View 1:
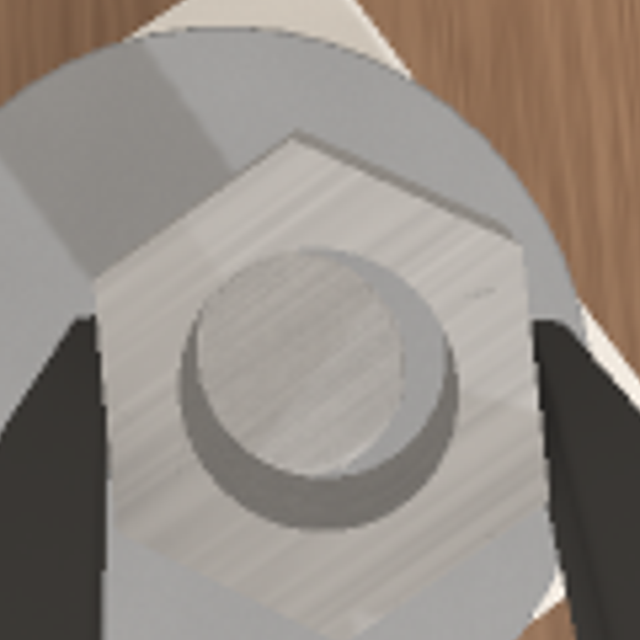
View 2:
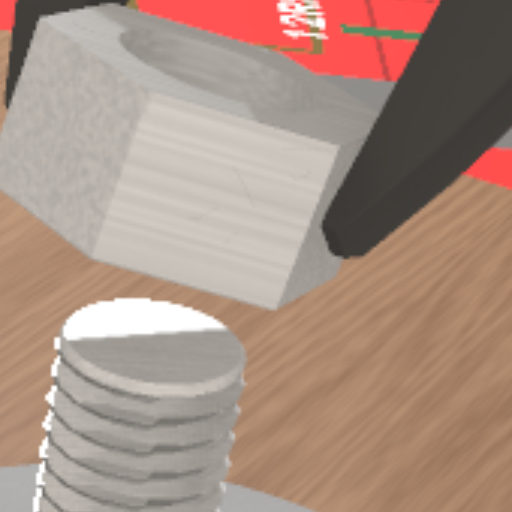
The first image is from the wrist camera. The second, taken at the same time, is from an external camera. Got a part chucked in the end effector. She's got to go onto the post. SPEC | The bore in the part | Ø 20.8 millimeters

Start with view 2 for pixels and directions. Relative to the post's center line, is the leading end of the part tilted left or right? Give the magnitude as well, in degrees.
11° left

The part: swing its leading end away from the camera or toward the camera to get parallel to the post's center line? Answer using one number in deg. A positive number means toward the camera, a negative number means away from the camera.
-9

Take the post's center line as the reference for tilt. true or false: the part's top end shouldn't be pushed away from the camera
true

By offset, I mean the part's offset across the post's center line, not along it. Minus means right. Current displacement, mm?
1 mm
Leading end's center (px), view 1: (320, 350)
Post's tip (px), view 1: (298, 361)
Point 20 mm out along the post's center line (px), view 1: (318, 349)
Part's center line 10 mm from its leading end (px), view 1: (318, 372)
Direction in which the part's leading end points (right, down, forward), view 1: [0.11, 0.08, 0.99]
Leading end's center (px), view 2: (161, 230)
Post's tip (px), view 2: (153, 340)
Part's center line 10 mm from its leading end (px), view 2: (195, 137)
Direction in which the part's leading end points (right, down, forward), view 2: [-0.29, 0.87, 0.39]
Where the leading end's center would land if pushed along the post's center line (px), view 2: (144, 339)
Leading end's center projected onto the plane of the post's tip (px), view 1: (308, 358)

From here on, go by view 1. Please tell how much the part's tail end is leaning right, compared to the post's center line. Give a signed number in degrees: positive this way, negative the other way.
-6

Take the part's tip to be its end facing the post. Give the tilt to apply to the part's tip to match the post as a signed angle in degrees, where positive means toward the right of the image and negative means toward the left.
-6°

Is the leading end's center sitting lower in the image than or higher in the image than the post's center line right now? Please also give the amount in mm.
0 mm

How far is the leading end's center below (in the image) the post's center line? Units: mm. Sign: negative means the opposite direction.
0
